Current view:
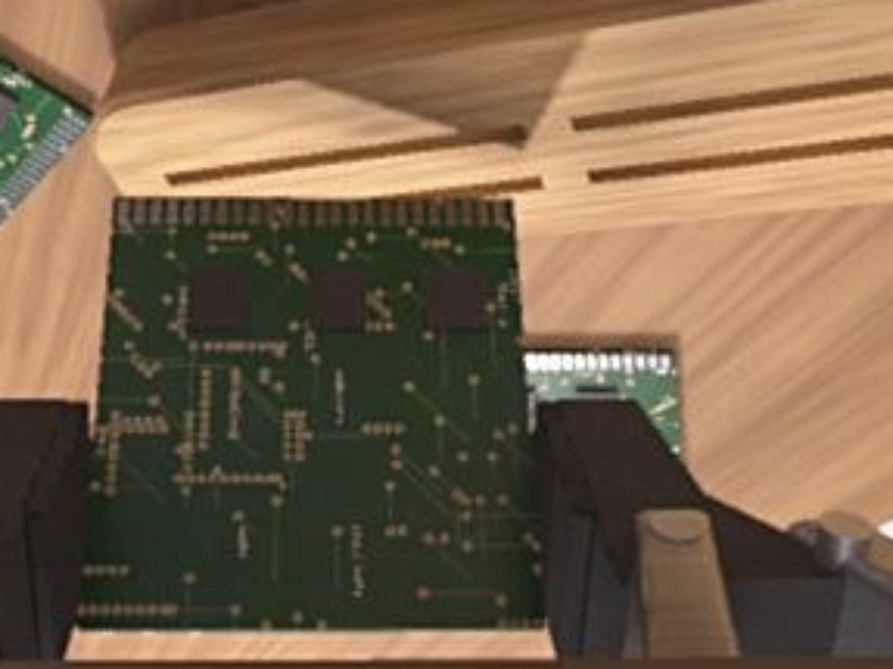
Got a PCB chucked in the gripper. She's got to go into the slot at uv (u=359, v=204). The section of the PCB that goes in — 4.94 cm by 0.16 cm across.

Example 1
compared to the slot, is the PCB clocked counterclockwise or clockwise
clockwise

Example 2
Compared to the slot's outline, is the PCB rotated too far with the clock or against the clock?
with

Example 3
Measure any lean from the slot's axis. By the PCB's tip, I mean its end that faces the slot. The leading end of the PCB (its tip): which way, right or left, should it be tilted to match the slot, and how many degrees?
Right, 12°

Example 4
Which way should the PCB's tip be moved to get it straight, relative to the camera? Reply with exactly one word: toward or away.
away

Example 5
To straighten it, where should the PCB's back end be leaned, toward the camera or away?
It should be leaned toward the camera.

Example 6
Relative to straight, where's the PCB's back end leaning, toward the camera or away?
It's leaning away from the camera.

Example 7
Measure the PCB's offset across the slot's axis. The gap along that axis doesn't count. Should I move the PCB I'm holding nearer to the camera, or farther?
I should move it farther.

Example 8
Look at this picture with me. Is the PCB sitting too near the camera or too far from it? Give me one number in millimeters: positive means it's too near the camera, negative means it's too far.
+9 mm

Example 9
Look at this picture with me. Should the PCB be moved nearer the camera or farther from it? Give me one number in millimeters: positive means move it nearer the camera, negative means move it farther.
-9 mm

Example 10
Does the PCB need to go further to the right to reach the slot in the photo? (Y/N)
Y

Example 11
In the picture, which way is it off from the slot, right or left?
left

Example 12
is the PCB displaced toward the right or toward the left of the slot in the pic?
toward the left
